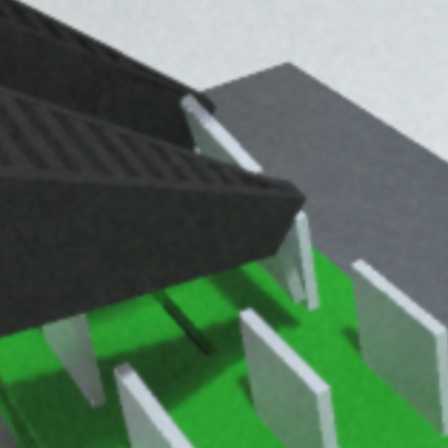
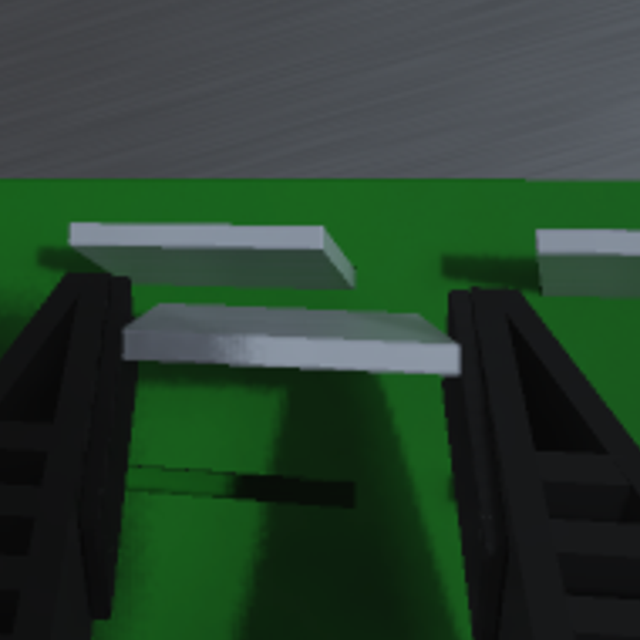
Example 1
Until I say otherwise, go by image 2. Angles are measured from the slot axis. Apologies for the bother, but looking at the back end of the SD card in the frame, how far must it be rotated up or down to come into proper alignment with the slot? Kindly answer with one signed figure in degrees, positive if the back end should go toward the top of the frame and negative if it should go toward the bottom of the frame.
+13°

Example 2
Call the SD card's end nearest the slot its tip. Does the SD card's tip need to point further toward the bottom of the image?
Yes

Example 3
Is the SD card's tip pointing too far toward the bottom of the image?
No

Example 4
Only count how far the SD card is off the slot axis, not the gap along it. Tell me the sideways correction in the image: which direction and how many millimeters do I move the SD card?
Left, 8.5 mm

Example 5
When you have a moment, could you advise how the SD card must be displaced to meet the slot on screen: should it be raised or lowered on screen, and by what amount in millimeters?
Lowered, 13.7 mm

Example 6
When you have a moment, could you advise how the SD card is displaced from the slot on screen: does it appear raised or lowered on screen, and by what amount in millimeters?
Raised, 13.7 mm

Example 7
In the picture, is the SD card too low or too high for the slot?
It's too high in the picture.

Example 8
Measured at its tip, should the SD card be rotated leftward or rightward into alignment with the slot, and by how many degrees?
Rightward, 9°
